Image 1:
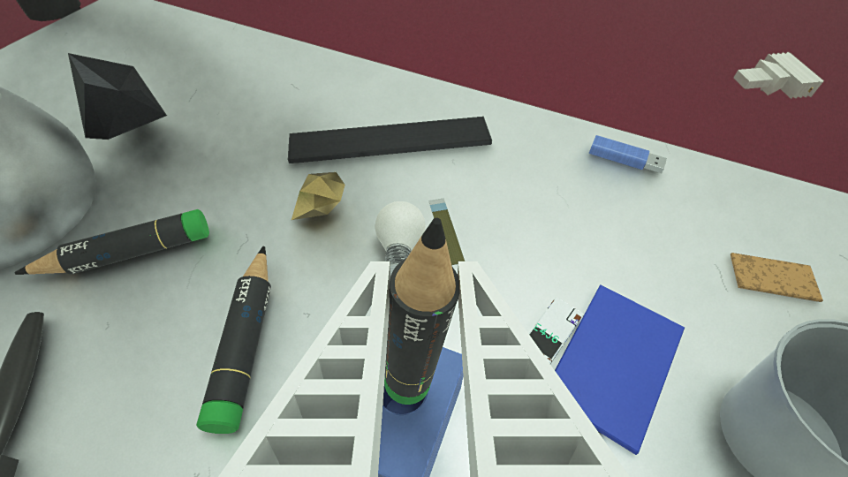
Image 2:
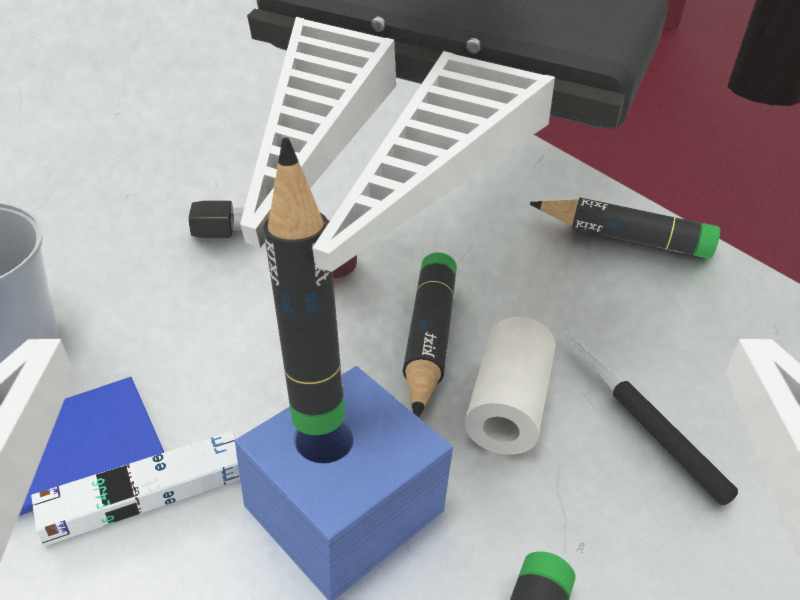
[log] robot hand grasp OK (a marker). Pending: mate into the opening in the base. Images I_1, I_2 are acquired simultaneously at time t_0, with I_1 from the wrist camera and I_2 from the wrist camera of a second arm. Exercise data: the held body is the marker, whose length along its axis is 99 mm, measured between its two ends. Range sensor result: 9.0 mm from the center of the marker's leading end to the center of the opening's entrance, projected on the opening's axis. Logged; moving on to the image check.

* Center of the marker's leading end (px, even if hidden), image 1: (407, 381)
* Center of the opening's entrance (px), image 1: (402, 388)
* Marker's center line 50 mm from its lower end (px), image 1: (417, 325)
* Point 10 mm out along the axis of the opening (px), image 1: (401, 379)
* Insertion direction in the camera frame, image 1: [0.00, 0.61, 0.79]
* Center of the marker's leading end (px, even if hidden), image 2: (318, 417)
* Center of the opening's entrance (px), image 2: (324, 438)
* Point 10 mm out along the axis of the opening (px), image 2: (323, 419)
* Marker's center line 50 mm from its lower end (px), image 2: (304, 295)
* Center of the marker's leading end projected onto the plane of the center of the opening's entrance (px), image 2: (319, 435)
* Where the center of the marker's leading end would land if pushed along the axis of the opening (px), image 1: (408, 389)

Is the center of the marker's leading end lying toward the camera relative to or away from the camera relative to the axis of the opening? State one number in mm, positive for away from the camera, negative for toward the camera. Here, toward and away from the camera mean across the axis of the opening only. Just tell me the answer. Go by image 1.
-1

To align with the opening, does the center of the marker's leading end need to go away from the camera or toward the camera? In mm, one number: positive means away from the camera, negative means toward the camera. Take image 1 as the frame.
1

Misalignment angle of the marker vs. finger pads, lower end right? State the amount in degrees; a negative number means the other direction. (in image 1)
-5

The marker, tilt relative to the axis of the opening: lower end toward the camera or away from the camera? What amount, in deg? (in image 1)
Away, 2 deg

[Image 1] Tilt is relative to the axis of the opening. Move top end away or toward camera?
away

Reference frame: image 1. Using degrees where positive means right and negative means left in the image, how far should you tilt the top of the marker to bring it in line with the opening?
-5°

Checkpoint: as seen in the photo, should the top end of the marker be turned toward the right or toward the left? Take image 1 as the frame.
left

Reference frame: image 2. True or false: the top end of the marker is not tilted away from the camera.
False

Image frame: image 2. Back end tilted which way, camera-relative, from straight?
Away from the camera.
